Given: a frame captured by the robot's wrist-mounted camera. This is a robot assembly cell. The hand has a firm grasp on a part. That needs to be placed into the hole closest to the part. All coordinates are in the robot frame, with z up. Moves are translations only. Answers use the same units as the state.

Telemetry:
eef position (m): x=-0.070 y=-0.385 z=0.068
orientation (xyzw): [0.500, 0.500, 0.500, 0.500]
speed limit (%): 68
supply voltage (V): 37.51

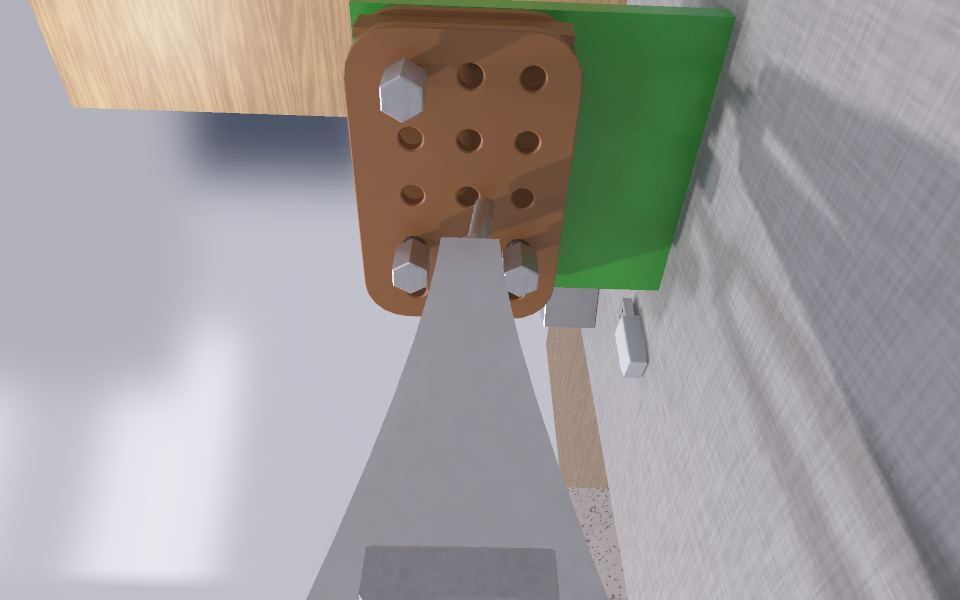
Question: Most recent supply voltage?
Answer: 37.51 V
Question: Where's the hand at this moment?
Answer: x=-0.070 y=-0.385 z=0.068
